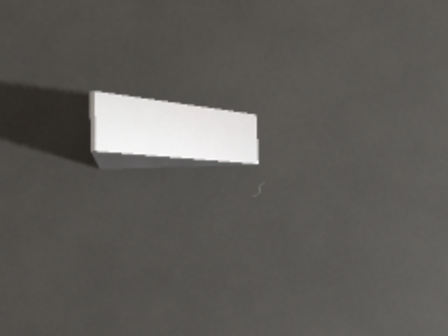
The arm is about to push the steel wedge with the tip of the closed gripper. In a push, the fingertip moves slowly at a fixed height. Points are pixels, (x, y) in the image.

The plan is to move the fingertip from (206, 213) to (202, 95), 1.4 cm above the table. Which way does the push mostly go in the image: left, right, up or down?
up

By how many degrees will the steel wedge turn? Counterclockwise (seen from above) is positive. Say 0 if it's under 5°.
53
